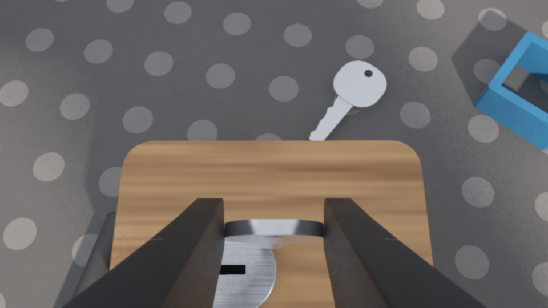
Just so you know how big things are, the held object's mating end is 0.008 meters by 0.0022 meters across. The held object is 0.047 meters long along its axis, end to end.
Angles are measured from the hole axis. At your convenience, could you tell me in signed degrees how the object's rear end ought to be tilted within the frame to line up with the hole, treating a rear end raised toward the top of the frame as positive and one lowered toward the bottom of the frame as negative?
+8°
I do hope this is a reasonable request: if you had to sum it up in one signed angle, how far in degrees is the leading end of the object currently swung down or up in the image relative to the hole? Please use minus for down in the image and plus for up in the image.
+8°
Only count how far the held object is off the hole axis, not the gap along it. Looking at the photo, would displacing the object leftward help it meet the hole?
Yes
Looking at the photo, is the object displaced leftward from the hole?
No
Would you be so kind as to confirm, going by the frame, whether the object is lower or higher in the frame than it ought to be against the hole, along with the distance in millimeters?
Higher, 6.9 mm
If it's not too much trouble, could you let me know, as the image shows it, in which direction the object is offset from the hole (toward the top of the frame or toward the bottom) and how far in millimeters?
Toward the top of the frame, 6.9 mm
